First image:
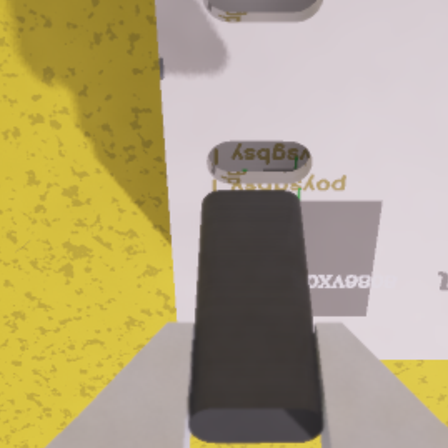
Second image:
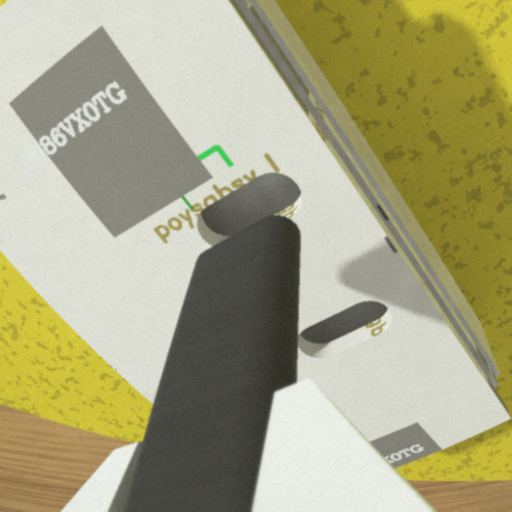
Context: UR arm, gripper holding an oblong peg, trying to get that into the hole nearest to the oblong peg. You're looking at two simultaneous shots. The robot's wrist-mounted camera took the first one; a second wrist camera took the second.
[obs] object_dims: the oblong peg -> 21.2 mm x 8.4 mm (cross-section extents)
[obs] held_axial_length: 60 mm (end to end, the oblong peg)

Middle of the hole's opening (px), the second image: [248, 212]
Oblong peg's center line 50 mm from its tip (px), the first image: [255, 378]
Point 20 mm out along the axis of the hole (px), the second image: [236, 269]
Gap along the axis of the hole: 16.8 mm
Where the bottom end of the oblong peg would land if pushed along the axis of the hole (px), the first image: [250, 164]
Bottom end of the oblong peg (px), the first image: [251, 206]
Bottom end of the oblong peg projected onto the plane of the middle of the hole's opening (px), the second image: [255, 206]
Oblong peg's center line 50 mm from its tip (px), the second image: [204, 505]
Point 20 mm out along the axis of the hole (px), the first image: [261, 213]
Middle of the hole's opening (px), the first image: [259, 163]

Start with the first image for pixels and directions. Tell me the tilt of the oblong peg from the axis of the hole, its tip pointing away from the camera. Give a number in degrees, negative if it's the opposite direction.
0
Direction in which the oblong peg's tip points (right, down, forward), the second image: [-0.02, -0.37, 0.93]

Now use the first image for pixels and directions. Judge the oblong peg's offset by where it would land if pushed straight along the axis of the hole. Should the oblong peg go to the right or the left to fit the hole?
It should go to the right.
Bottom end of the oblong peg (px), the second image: [246, 252]

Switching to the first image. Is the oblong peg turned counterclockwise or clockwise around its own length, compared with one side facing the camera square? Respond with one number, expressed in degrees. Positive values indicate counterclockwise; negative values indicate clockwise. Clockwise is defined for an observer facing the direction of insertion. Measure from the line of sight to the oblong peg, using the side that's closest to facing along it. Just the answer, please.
-2

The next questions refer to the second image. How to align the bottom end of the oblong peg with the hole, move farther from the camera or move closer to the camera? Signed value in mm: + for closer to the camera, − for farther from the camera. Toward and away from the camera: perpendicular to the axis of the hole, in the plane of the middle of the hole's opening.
-1.8

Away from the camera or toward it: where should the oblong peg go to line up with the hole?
Away from it

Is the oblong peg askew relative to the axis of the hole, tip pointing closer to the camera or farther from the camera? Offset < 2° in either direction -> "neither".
neither

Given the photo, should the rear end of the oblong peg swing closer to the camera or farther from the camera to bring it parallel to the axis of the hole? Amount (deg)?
0°
